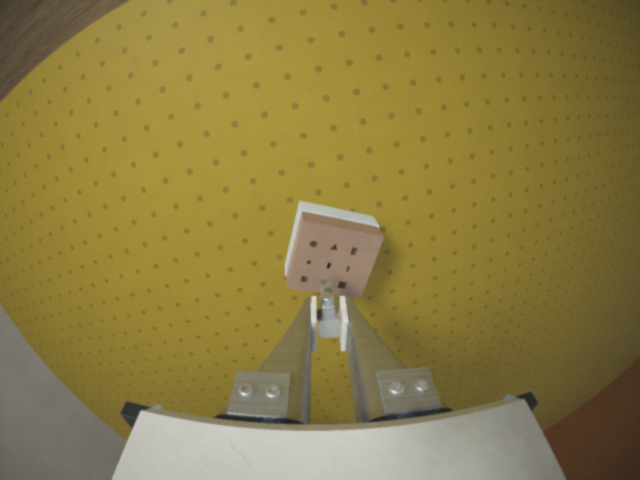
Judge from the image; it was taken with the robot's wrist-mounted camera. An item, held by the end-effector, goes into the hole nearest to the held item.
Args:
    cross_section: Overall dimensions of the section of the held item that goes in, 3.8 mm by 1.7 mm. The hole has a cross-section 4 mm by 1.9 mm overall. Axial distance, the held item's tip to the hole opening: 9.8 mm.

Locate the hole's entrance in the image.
(328, 265)
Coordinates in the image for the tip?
(326, 275)
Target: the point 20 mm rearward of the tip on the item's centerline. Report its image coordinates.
(328, 295)
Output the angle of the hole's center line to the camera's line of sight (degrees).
32
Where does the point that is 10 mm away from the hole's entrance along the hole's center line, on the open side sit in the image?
(331, 274)
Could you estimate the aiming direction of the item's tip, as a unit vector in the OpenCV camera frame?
[-0.01, -0.41, 0.91]
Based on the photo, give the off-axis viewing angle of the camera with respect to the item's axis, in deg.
31
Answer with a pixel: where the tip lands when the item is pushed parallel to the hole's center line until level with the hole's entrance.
(324, 266)
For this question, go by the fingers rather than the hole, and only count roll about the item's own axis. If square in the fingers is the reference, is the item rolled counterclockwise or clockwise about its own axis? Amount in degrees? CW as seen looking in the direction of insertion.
Can't tell exactly from this view: probably between 19° clockwise and 24° counterclockwise. A closer look or another angle would help.
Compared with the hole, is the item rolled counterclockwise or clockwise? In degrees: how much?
Can't tell exactly from this view: probably between 15° clockwise and 28° counterclockwise. I'd look again from closer, or from another side.
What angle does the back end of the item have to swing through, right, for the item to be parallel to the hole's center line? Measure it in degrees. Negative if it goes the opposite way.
+4
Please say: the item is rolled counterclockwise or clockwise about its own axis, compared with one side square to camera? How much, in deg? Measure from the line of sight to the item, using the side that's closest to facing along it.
Can't tell exactly from this view: probably between 5° clockwise and 38° counterclockwise. A closer look or another angle would help.
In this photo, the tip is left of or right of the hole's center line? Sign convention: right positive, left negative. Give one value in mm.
-2.3
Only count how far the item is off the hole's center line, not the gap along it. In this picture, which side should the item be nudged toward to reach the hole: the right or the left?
It should be nudged toward the right.
